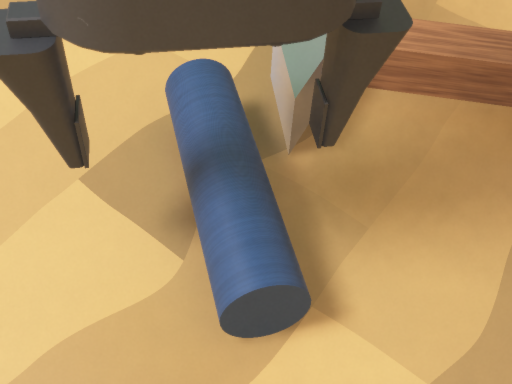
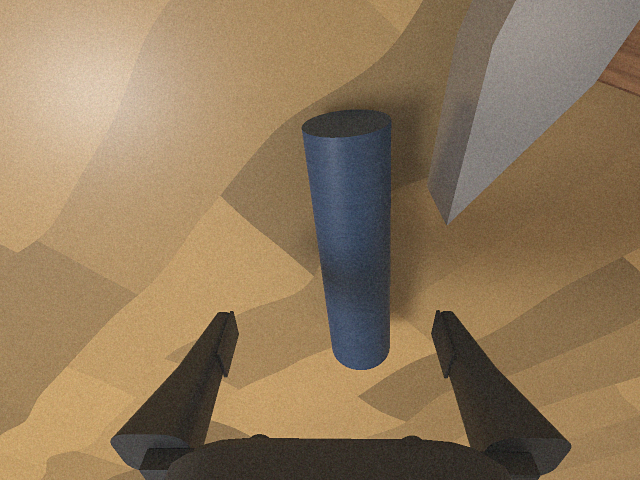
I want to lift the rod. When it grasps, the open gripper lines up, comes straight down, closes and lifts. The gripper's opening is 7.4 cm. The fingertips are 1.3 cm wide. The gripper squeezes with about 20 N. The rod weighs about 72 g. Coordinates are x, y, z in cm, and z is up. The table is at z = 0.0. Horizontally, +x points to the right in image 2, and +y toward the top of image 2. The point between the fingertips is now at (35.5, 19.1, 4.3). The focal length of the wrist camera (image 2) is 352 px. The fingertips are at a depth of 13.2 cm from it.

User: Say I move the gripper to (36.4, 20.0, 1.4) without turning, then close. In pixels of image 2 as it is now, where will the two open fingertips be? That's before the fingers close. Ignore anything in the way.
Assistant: (269, 256) and (441, 255)

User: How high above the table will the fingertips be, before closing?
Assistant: 1.4 cm

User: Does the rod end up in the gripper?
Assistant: Yes
